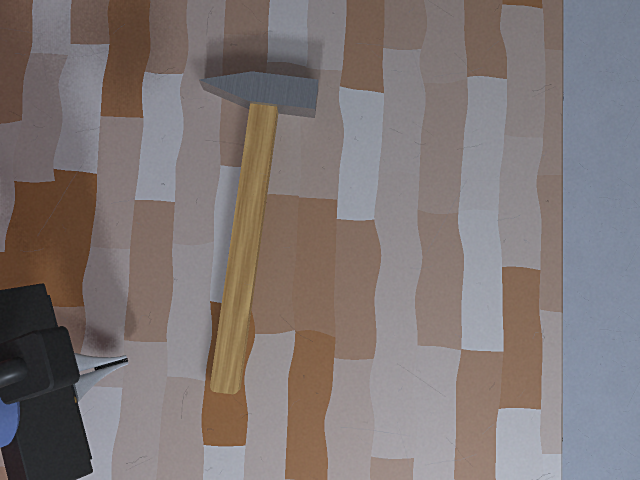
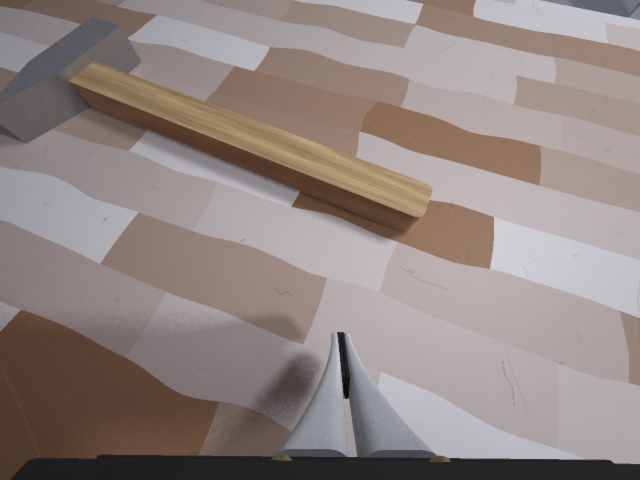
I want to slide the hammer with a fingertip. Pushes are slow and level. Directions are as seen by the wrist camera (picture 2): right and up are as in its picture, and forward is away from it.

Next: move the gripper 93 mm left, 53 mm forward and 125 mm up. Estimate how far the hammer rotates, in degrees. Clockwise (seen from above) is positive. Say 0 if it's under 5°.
-12
